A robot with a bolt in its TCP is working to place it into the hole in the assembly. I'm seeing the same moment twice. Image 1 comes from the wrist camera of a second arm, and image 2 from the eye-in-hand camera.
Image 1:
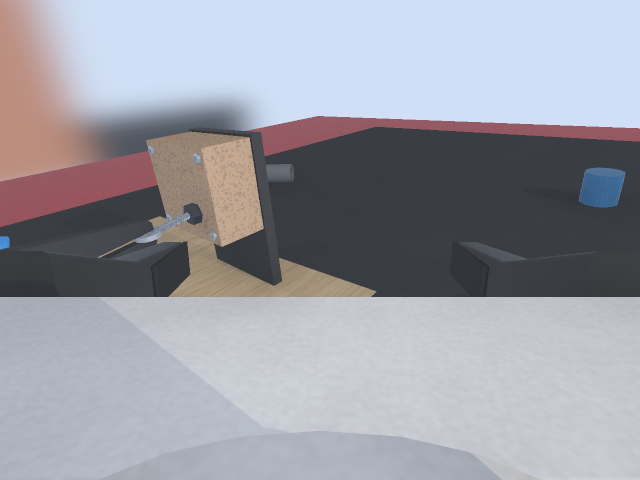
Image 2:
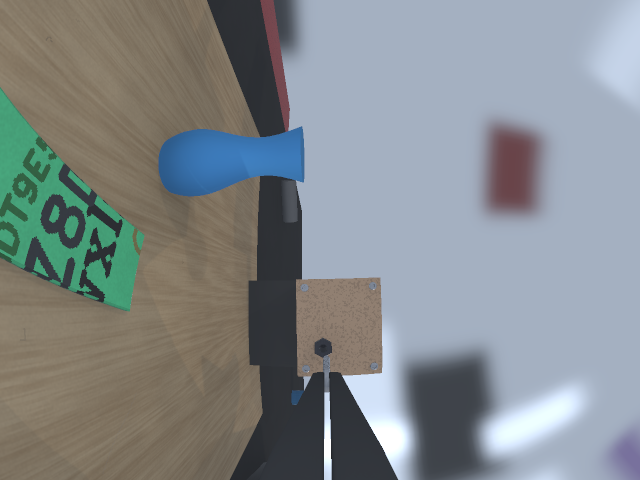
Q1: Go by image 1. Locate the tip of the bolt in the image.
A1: [187, 215]
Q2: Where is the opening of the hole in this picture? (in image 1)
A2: [188, 215]
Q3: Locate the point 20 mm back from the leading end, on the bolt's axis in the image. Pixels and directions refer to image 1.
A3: [158, 230]
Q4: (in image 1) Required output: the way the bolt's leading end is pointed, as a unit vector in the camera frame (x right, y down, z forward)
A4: [0.48, -0.41, 0.77]
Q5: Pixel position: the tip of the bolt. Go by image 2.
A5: [326, 358]
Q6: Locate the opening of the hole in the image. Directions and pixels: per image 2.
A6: [323, 348]
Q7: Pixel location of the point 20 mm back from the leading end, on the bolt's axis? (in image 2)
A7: [326, 374]
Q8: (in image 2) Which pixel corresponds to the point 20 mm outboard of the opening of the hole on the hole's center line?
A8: [323, 355]
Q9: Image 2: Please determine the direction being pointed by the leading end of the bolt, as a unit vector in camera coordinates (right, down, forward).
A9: [0.02, -0.02, 1.00]
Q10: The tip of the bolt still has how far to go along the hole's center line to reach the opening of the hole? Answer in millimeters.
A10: 2.8 mm
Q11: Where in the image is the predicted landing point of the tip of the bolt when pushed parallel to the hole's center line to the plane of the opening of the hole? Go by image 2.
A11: [326, 357]
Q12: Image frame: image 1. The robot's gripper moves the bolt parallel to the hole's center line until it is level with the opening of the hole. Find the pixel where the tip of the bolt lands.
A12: [192, 214]
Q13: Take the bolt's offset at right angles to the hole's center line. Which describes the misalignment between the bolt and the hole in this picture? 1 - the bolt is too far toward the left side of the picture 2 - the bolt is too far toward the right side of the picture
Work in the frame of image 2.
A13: 2
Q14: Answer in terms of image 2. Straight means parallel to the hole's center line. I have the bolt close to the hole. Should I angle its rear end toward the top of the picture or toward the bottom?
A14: Top
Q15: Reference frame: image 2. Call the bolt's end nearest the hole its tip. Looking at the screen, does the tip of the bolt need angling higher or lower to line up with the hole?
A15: Lower
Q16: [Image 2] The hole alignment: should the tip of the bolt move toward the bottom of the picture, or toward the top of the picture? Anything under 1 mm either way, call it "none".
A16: up
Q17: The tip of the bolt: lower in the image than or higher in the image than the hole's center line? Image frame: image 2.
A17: lower
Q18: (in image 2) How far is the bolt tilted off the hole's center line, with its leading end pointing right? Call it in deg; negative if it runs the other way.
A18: 0
